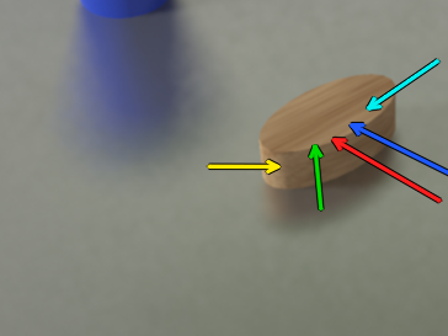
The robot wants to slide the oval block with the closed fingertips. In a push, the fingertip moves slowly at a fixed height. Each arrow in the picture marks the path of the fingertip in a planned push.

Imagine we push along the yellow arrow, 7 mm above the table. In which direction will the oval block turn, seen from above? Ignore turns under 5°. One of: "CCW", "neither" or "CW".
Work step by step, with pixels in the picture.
The push goes from (209, 166) to (277, 166).
In the picture, it goes mostly right.
The center of mass is at (329, 130). Projected to the push's height, it's at (330, 139).
The push's line passes below the center of mass.
Pushing right, below the center of mass, turns it counterclockwise.
Answer: CCW
